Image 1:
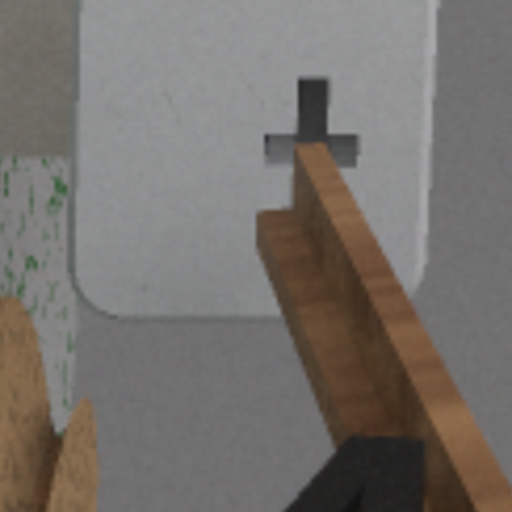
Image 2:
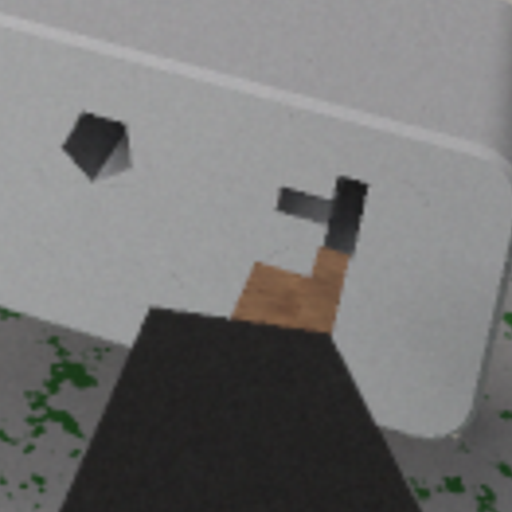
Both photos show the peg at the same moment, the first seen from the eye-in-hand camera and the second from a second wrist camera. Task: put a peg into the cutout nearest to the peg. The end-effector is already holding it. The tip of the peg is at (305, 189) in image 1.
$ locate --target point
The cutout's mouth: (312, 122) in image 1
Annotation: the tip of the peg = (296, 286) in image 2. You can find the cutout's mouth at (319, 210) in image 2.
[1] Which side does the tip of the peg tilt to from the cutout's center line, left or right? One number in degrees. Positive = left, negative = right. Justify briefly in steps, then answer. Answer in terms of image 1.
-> Tip at (305, 189)
30 mm back along its center line: (384, 350)
If it were straight, that would be at (289, 350)
The difference has a component of 95.1 px right
At about 12.31 px/mm, that's 95.1 / 12.31 = 7.7 mm
Its tail end leans asin(7.7 / 30) = 15° that way, so its tip points left
Answer: 15
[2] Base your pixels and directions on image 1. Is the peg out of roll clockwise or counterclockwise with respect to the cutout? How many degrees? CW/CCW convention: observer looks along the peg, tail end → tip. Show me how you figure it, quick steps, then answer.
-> Across its tip, its midline runs from (261, 193) to (348, 184)
Matched to the cutout, that would run from (261, 194) to (348, 184)
So it's rolled about 0°
Answer: 0°
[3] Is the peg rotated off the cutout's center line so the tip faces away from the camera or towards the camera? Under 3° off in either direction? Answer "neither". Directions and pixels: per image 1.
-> neither
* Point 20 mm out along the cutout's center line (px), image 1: (304, 202)
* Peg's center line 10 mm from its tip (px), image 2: (286, 315)
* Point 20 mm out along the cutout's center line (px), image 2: (289, 302)
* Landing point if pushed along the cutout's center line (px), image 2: (320, 210)
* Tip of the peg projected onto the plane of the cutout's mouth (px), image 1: (312, 123)
